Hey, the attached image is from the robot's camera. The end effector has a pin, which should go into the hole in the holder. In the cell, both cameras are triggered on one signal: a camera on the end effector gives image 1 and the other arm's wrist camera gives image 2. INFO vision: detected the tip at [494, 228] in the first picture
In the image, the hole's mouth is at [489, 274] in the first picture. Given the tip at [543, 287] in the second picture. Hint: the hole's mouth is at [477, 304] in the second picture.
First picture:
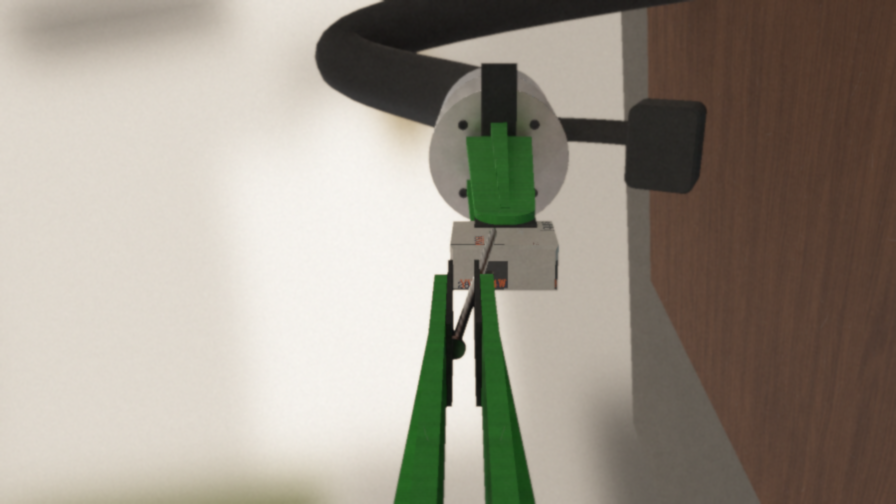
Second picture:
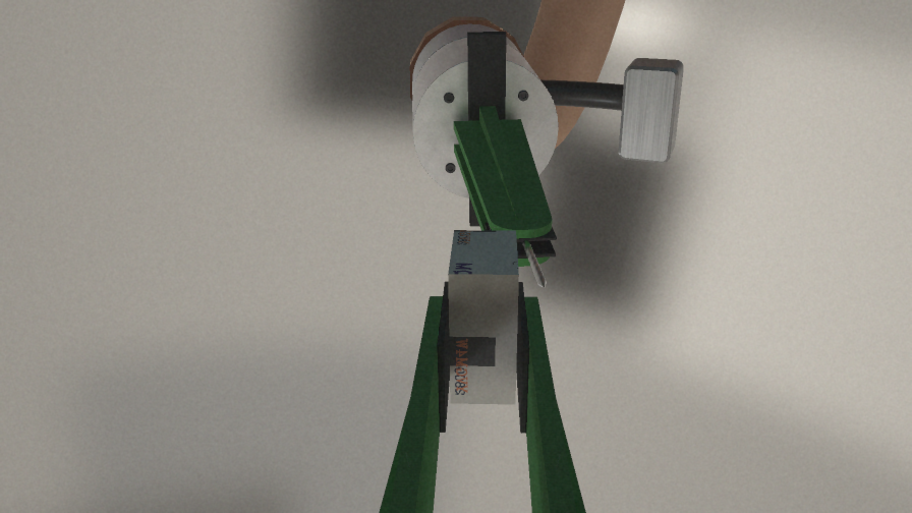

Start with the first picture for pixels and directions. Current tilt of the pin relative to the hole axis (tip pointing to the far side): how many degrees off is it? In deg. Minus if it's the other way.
-4
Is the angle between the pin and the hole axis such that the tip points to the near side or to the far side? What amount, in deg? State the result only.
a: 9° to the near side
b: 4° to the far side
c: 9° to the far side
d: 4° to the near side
d
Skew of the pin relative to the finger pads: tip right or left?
Right
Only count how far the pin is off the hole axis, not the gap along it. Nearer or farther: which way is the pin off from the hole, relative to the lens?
Nearer
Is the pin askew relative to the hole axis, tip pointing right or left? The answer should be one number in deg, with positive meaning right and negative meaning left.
8
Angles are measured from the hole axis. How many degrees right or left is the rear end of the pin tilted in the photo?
8° left.
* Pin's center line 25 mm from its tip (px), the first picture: [482, 265]
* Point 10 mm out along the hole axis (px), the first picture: [489, 287]
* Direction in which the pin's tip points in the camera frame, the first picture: [0.17, -0.39, 0.90]
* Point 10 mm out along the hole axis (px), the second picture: [478, 286]
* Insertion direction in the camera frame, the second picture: [-0.04, 0.41, -0.91]
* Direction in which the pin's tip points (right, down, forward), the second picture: [0.03, 0.28, -0.96]
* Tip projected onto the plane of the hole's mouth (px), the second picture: [545, 300]
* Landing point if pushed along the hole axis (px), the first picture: [494, 220]
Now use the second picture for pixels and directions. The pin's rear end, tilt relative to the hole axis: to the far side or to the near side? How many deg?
8° to the far side
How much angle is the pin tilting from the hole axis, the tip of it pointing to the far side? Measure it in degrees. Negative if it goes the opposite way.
-8
